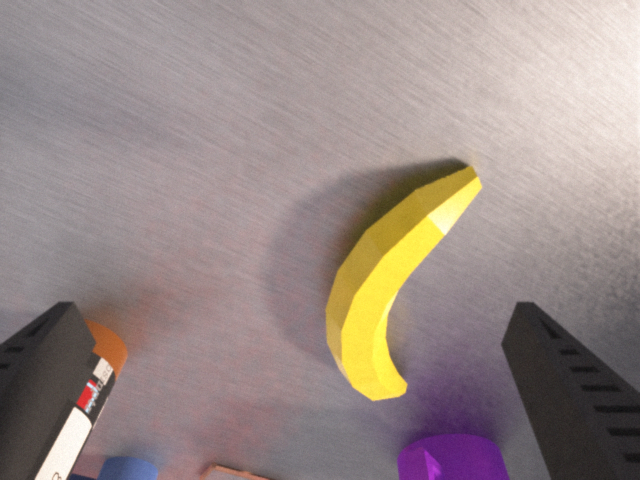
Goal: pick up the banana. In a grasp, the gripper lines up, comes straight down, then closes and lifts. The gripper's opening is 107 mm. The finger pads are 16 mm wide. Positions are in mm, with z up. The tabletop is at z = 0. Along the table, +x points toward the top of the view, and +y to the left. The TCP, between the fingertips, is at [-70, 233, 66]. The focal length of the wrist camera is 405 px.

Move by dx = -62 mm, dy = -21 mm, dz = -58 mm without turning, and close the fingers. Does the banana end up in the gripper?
Yes.
